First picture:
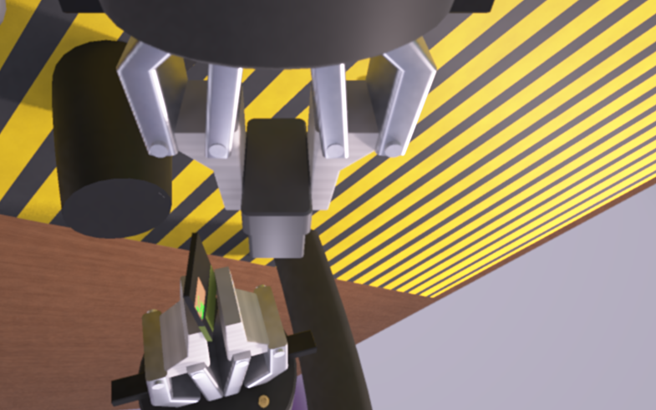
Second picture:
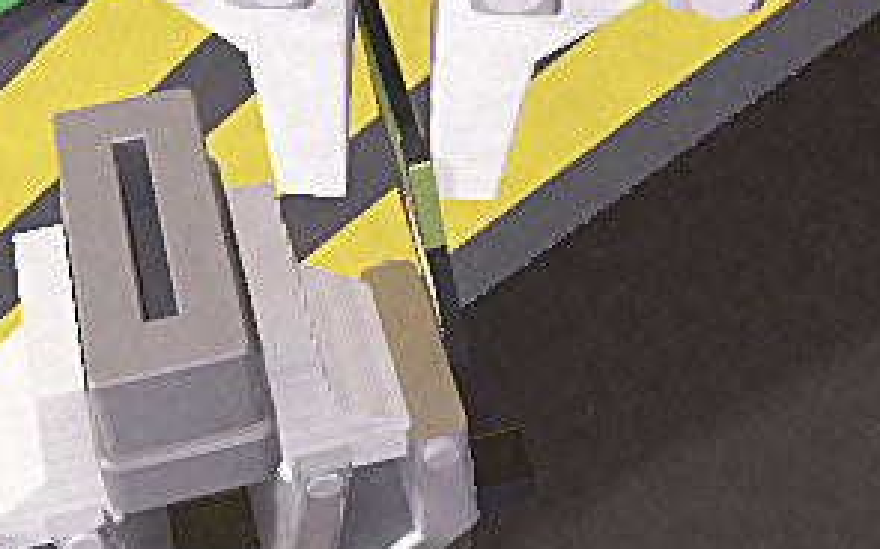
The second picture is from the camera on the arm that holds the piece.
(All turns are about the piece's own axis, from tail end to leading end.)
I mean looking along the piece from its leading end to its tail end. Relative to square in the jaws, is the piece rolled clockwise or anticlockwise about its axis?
Clockwise

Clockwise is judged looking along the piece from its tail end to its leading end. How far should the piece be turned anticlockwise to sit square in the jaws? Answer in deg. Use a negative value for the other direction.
-15

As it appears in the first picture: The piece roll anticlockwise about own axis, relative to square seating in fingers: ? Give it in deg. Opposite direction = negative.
-15
